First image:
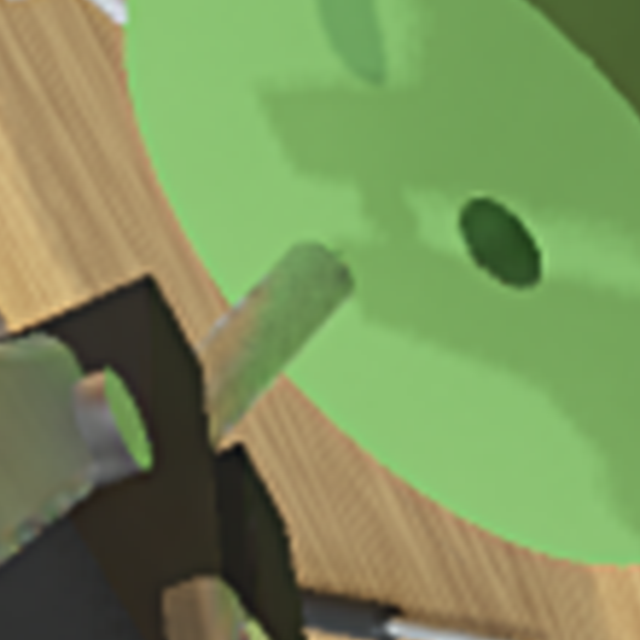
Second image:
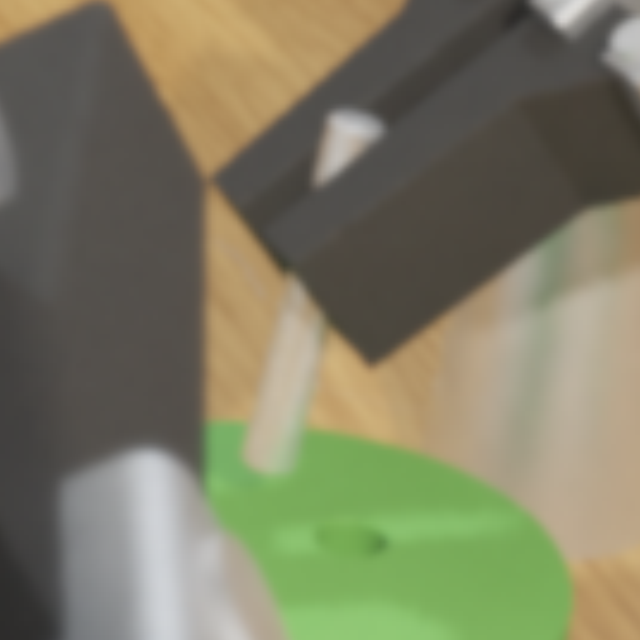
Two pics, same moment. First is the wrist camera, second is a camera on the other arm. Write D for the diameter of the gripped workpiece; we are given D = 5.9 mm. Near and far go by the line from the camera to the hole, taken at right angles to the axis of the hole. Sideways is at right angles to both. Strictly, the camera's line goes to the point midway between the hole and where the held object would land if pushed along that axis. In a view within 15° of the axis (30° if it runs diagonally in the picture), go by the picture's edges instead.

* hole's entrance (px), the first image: [497, 243]
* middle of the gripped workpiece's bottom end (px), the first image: [325, 267]
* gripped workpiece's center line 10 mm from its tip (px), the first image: [249, 349]
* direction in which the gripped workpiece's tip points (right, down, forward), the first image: [0.61, -0.61, 0.51]
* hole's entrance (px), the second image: [350, 537]
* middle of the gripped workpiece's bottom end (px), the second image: [266, 466]
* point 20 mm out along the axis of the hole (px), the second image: [366, 370]
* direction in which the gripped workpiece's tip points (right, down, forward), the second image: [-0.23, 0.90, 0.37]
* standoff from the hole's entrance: 9 mm
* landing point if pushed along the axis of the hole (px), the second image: [260, 537]
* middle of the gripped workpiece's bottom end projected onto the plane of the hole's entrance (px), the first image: [399, 203]
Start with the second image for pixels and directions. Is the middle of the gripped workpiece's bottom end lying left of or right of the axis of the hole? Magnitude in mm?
left, 10 mm
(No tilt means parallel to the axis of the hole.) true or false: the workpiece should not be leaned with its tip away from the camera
false
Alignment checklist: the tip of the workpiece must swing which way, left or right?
right
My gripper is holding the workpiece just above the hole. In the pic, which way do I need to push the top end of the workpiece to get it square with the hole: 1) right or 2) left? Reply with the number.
2
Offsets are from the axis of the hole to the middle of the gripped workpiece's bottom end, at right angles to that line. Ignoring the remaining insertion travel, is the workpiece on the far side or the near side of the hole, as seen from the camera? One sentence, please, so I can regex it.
It is on the near side.
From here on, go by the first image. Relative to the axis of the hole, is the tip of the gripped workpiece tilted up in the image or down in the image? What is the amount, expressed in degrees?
up, 5 deg
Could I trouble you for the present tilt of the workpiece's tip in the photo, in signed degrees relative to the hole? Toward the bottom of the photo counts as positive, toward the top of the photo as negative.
-5°
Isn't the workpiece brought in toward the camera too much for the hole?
No
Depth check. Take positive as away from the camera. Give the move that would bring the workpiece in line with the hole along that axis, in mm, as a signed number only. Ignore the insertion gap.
-7
